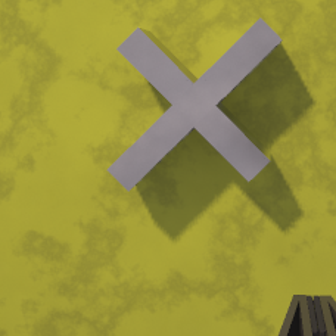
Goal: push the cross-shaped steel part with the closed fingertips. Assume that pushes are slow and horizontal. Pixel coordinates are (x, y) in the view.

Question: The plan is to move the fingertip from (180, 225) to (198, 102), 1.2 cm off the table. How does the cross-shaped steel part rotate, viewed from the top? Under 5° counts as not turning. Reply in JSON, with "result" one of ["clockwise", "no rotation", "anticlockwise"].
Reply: {"result": "no rotation"}
